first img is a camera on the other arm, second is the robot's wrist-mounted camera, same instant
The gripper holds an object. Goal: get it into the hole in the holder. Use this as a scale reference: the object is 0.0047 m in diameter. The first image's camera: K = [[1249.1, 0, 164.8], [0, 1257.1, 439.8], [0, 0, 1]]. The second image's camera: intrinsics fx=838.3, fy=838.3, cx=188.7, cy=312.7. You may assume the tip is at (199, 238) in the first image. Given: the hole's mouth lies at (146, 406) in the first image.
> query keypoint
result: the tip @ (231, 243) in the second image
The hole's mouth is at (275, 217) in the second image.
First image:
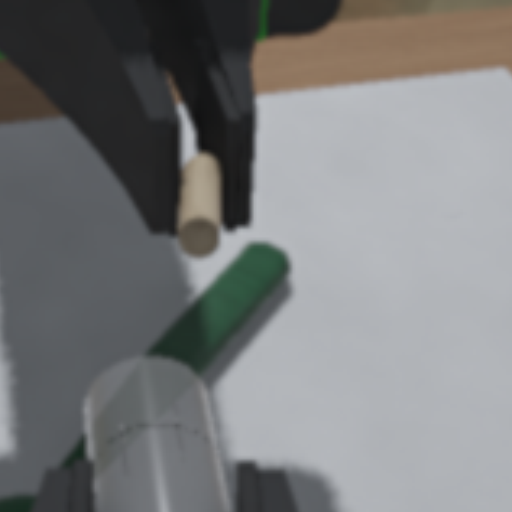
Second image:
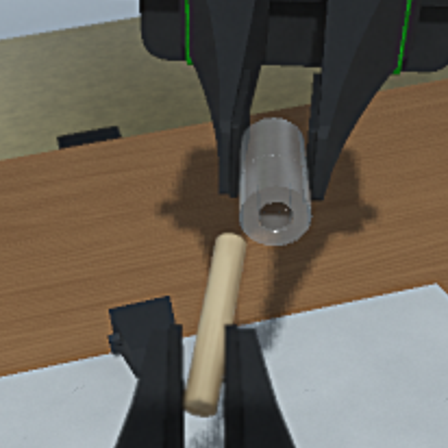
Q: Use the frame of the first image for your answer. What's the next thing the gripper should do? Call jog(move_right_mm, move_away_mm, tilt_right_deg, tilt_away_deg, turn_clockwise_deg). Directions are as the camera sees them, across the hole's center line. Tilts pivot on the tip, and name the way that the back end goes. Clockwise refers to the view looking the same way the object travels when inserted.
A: jog(-8.6, 6.7, -5, -15, 0)
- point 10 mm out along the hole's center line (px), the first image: (138, 348)
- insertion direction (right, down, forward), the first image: [0.10, 0.64, -0.76]
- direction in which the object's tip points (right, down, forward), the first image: [-0.03, 0.44, -0.90]
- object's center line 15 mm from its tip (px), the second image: (215, 325)
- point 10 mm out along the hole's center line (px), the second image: (276, 252)
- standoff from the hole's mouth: 18.6 mm
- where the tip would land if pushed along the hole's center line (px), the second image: (232, 177)
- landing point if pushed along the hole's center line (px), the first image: (222, 338)
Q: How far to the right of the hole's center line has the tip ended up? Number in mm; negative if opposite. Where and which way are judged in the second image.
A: -7.1
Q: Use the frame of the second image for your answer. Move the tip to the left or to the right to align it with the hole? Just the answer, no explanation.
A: right
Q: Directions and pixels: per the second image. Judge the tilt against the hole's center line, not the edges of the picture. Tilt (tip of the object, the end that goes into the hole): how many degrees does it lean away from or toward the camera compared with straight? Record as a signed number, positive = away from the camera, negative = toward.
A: -14°
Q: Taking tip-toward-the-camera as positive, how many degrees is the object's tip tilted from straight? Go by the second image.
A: 14 degrees
